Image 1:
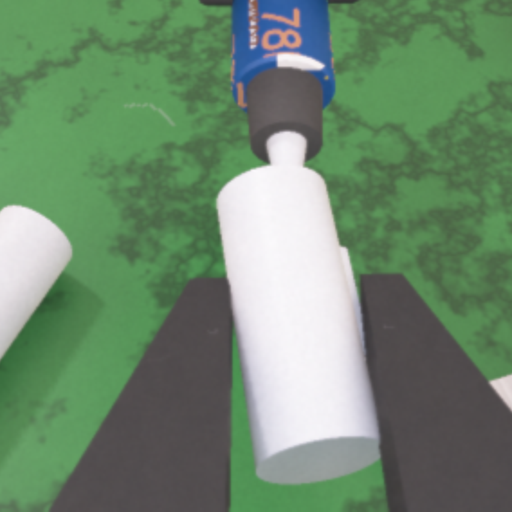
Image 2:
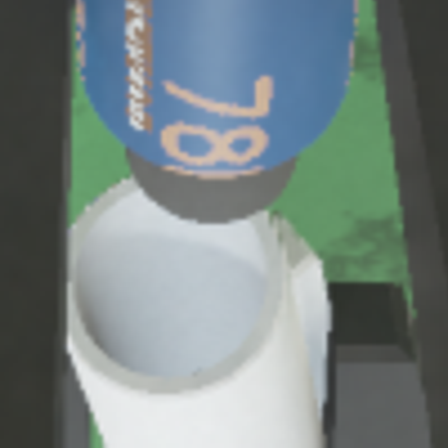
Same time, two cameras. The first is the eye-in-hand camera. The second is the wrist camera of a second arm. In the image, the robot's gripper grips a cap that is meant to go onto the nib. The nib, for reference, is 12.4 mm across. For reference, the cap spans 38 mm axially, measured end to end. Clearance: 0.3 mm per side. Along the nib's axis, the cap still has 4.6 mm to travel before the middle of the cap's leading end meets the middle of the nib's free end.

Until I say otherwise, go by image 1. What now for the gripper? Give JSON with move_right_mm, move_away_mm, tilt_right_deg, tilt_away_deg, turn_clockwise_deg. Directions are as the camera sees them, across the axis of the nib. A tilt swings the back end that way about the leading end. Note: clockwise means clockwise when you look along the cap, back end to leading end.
{"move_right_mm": 2.6, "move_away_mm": 3.4, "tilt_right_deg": -7, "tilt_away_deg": -3, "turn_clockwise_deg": 0}
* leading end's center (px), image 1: (271, 194)
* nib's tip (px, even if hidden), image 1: (288, 181)
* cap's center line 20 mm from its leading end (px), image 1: (295, 324)
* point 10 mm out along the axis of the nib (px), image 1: (290, 239)
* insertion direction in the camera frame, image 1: [-0.03, -0.73, 0.68]
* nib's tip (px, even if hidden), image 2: (209, 196)
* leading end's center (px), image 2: (170, 278)
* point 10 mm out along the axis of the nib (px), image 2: (207, 268)
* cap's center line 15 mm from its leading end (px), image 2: (196, 366)
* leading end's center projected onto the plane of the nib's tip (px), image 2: (170, 244)
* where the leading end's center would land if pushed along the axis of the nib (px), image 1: (270, 168)
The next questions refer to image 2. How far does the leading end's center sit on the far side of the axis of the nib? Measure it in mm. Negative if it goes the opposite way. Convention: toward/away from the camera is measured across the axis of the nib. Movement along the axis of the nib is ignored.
-3
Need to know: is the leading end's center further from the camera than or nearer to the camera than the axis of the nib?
nearer
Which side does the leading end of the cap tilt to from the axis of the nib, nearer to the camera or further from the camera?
nearer
